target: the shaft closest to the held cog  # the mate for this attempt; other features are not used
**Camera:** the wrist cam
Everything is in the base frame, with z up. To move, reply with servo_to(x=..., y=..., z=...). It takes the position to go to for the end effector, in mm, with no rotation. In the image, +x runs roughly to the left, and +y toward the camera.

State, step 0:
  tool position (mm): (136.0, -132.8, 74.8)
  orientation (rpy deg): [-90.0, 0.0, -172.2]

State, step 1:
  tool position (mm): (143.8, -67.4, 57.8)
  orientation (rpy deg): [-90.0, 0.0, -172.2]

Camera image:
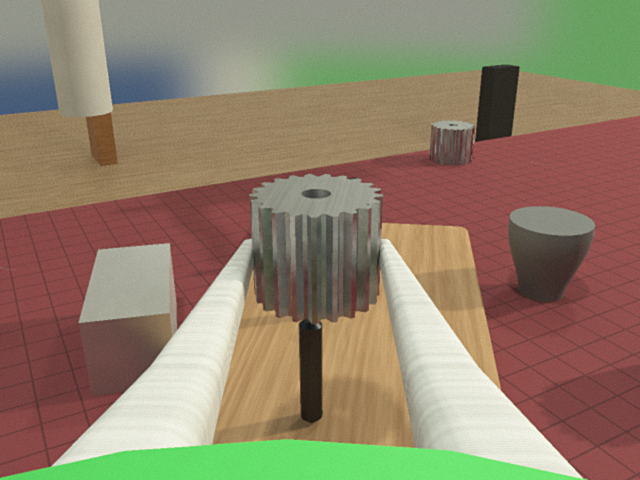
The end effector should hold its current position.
servo_to(x=143.8, y=-67.4, z=57.8)
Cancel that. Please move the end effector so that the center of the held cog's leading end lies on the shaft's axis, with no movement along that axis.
servo_to(x=146.4, y=-73.5, z=57.8)
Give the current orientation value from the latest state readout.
[-90.0, 0.0, -172.2]
